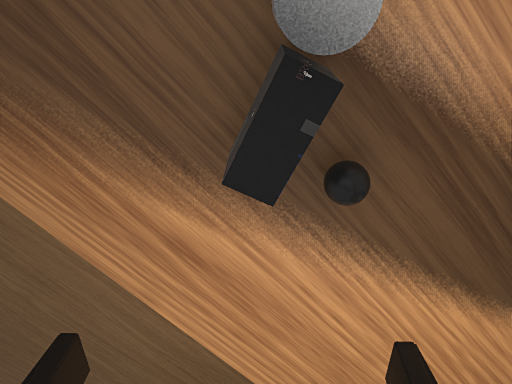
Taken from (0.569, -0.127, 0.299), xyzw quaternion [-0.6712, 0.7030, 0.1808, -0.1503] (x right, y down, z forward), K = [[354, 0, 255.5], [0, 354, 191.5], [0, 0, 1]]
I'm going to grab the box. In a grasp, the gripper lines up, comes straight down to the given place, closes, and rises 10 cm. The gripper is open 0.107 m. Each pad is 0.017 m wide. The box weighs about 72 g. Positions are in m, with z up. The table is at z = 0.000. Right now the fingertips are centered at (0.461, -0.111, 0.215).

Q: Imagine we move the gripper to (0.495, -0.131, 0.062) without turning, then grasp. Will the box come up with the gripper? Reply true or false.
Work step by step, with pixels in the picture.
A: Open fingertips: (201, 129) and (356, 130)
Their height above the table: 0.062 m
Way in: clear.
The fingers overlap it by 0.009 m from their tips.
Width at the pads: 0.054 m
Once gripped, the pads press on it about 10° from head-on.
Weight: about 72 g
Center of mass: (277, 123), 0.003 m horizontally from the middle of where it's gripped
The pads can hold that.
Answer: true
